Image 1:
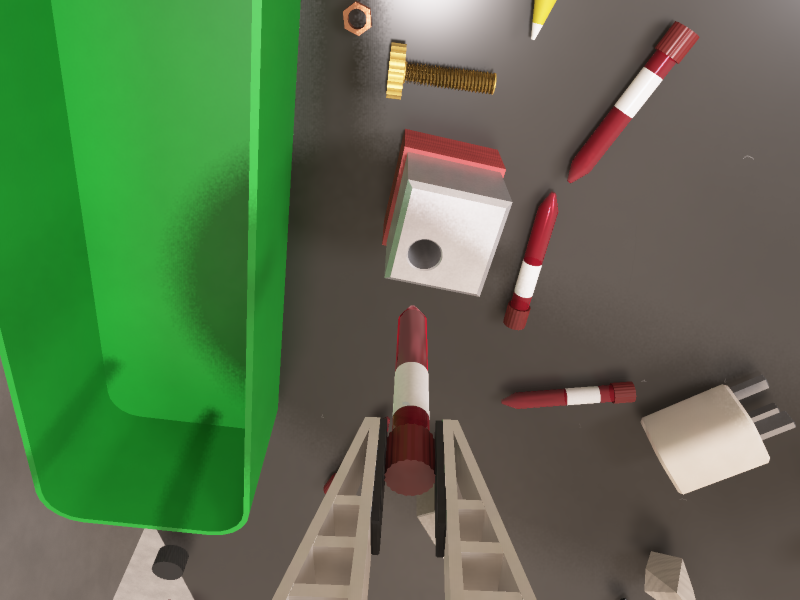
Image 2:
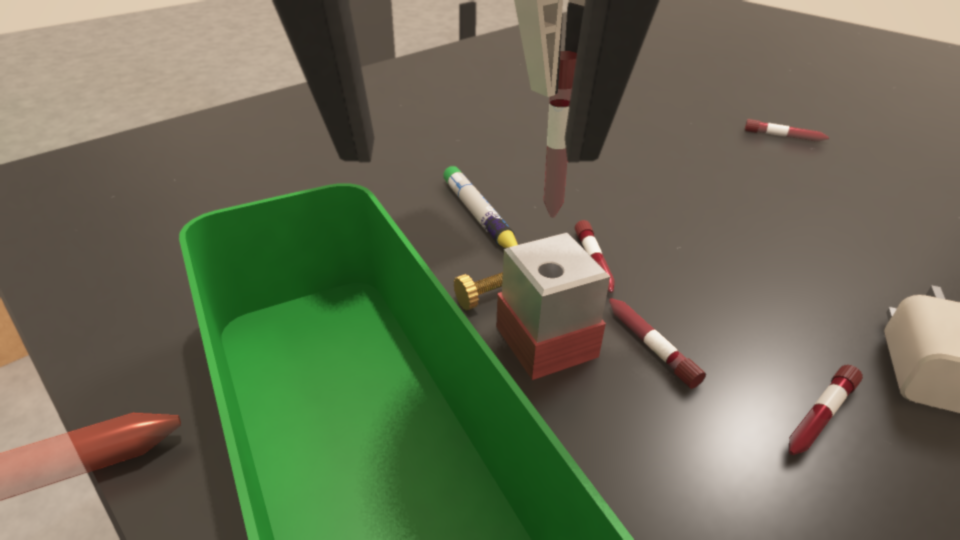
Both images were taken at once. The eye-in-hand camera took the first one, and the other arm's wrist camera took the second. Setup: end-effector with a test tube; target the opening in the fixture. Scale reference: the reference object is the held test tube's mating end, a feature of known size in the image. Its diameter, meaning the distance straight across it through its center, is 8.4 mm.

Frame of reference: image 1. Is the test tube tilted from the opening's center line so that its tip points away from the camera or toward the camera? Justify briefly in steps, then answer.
If it were straight, the test tube would be seen about 33° from end-on
It's seen about 31° from end-on
Its rear end leans 33 - 31 = 2° toward the camera, so its tip points away from the camera
So: away
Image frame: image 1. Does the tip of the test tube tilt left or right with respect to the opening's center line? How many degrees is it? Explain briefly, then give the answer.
Tip at [412, 308]
50 mm back along its center line: [410, 421]
If it were straight, that would be at [414, 426]
The difference has a component of 3.2 px left
At about 4.36 px/mm, that's 3.2 / 4.36 = 0.7 mm
Its rear end leans asin(0.7 / 50) = 1° that way, so its tip points right
So: 1 deg right
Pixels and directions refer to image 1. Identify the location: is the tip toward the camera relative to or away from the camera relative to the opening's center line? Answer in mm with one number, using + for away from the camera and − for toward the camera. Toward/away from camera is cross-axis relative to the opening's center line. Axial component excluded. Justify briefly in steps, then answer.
Image 1: tip at [412, 308], opening at [424, 255]
Image 2: tip at [552, 216], opening at [550, 269]
Let g be the gap along the axis, d the offset away from image 1's camera, and s the offset to the right in image 1
s ≈ -4.4 mm
In image 1 it looks 15.8 mm out along the axis: 0.47 g + 0.88 d + 0.02 s = 15.8
In image 2 it looks 22.3 mm out along the axis: 0.79 g - 0.4 d + 0.46 s = 22.3
Solving: g = 31.4 mm, d = 1.3 mm
So: +1.3
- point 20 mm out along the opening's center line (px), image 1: [426, 284]
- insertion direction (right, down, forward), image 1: [0.01, -0.52, 0.85]
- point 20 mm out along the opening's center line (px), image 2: [555, 233]
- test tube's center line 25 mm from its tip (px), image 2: [556, 162]
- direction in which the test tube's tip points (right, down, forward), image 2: [0.01, 0.80, 0.60]
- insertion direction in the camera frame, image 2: [-0.02, 0.79, 0.61]
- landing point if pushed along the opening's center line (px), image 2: [546, 274]
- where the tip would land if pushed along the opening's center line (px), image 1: [411, 259]
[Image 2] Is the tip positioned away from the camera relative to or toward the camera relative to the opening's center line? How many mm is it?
4.2 mm toward
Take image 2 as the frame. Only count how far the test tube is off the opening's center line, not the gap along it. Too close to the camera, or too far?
Too close.
